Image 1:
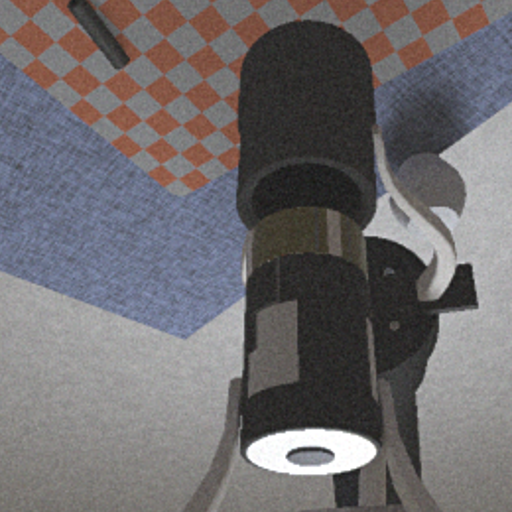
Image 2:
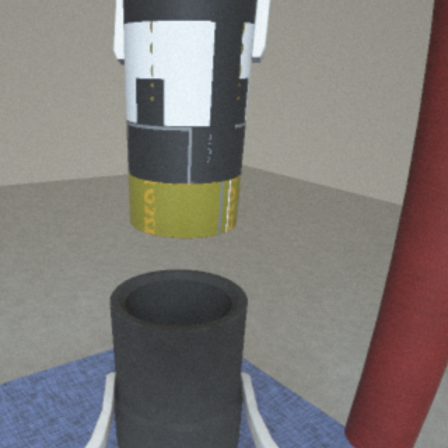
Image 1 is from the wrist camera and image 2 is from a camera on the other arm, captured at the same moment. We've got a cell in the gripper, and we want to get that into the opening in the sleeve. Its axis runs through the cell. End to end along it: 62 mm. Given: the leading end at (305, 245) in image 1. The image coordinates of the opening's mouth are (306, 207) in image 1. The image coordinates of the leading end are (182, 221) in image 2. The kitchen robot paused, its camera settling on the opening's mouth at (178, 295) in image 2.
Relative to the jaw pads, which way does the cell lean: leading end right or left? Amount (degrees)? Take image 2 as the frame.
1 deg left

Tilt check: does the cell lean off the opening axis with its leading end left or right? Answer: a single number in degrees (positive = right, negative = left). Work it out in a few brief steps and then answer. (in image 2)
Leading end at (182, 221)
50 mm back along its center line: (188, 26)
If it were straight, that would be at (185, 26)
The difference has a component of 3.5 px right
At about 3.96 px/mm, that's 3.5 / 3.96 = 0.9 mm
Its rear end leans asin(0.9 / 50) = 1° that way, so its leading end points left
Answer: -1

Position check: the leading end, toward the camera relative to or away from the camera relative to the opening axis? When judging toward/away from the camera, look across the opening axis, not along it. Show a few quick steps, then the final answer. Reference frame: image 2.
Image 2: leading end at (182, 221), opening at (178, 295)
Image 1: leading end at (305, 245), opening at (306, 207)
Let g be the gap along the axis, d the offset away from image 2's camera, and s the offset to the right in image 2
s ≈ 1.2 mm
In image 2 it looks 22.9 mm out along the axis: 0.9 g + 0.44 d = 22.9
In image 1 it looks 10.2 mm out along the axis: 0.75 g - 0.65 d - 0.11 s = 10.2
Solving: g = 21.2 mm, d = 8.6 mm
Answer: Away

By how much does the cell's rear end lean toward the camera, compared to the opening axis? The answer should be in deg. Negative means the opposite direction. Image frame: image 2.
0

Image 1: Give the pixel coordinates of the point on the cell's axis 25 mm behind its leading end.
(307, 321)

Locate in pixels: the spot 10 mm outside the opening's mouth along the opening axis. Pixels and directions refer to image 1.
(306, 233)

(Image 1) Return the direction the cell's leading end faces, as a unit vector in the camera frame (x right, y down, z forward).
[0.00, -0.87, 0.50]

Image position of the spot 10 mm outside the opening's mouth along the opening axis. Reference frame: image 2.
(178, 266)

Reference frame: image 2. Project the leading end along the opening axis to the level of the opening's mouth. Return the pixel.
(182, 284)

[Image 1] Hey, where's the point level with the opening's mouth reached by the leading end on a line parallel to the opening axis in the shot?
(305, 188)
